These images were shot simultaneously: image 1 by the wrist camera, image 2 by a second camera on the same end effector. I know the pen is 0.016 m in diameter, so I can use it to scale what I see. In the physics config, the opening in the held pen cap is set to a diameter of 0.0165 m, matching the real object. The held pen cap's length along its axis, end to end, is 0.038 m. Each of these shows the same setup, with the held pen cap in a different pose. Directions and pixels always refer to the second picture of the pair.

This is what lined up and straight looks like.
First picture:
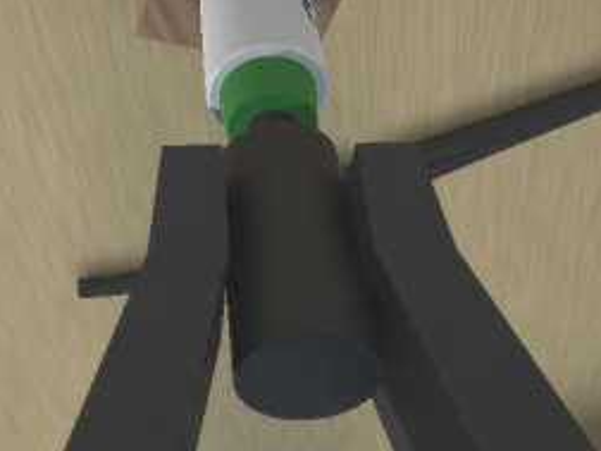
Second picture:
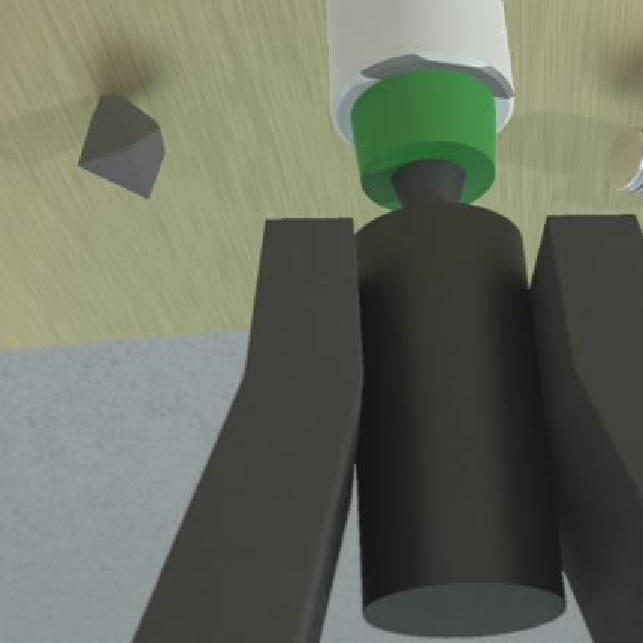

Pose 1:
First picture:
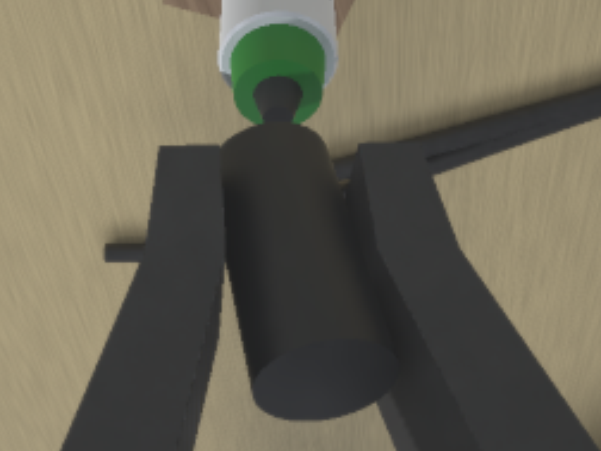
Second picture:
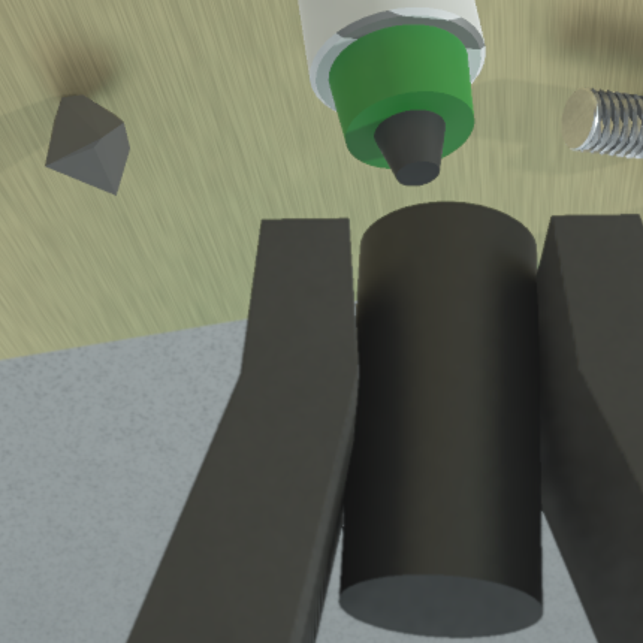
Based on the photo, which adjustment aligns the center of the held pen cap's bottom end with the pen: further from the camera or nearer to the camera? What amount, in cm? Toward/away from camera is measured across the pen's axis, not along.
further, 0.05 cm
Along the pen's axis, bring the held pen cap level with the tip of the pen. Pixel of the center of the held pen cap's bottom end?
(431, 168)

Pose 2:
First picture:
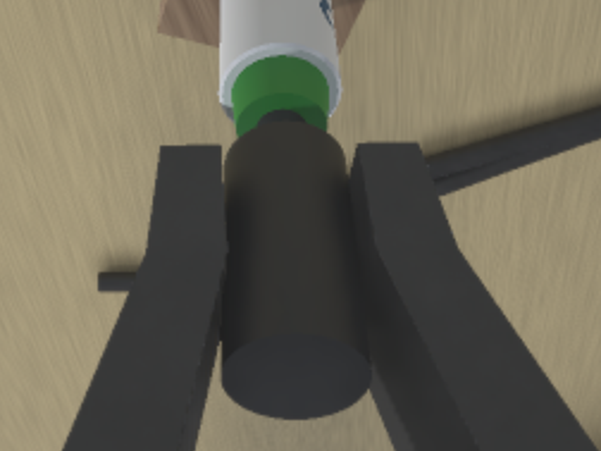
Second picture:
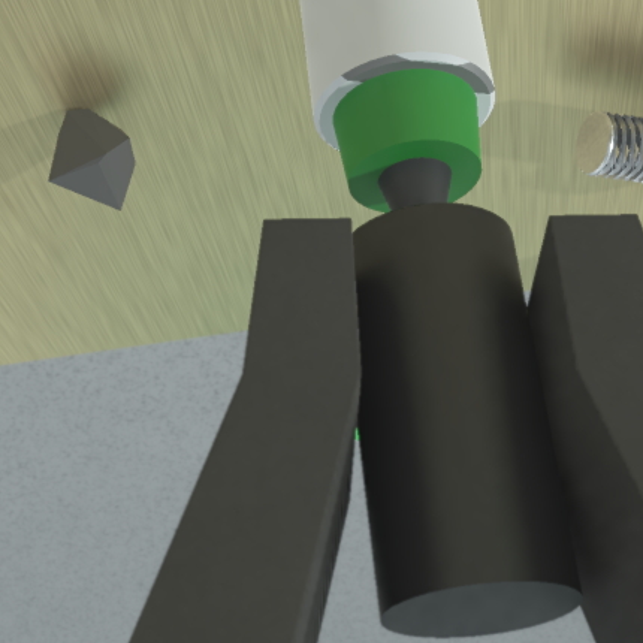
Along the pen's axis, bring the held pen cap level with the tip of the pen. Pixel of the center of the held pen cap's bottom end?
(420, 223)
